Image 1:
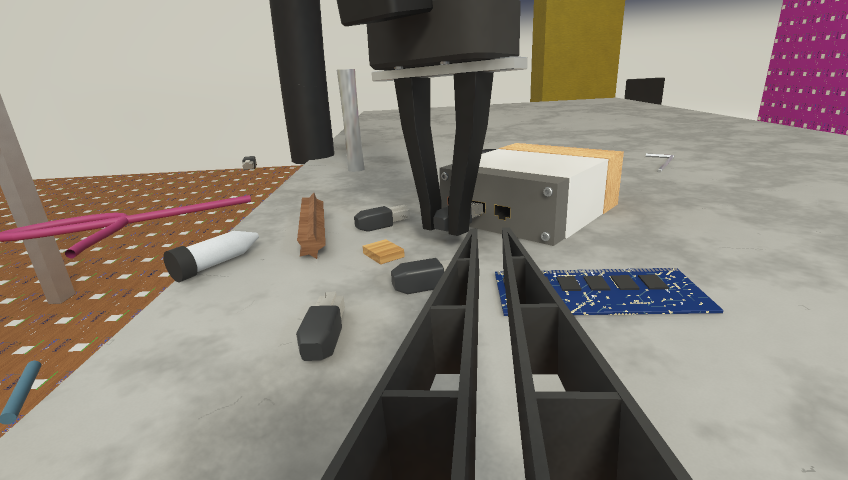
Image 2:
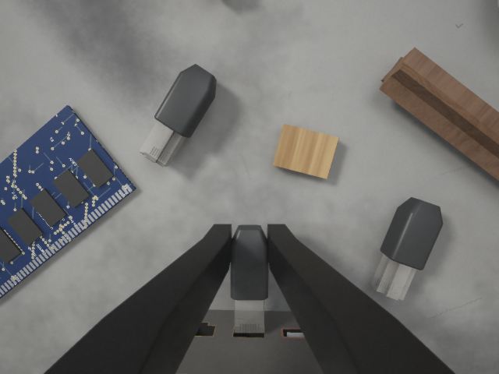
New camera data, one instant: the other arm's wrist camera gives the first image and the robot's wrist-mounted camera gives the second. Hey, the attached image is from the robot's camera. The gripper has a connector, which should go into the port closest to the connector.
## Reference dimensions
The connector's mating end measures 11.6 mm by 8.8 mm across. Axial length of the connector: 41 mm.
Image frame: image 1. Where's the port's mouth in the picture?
(477, 206)
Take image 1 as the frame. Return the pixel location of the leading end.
(476, 207)
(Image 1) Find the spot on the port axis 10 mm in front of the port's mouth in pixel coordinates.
(469, 210)
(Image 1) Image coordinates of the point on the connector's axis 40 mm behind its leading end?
(440, 223)
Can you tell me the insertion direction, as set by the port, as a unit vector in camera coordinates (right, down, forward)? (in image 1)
[0.66, -0.31, 0.68]
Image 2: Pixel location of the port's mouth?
(248, 331)
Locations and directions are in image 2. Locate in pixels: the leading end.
(249, 328)
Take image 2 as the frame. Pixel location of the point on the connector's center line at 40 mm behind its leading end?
(249, 230)
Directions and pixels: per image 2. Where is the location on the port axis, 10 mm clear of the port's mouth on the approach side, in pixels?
(249, 308)
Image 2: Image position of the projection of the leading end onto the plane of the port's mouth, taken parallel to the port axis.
(249, 331)
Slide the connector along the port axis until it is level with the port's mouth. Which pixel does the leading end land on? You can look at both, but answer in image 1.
(477, 206)
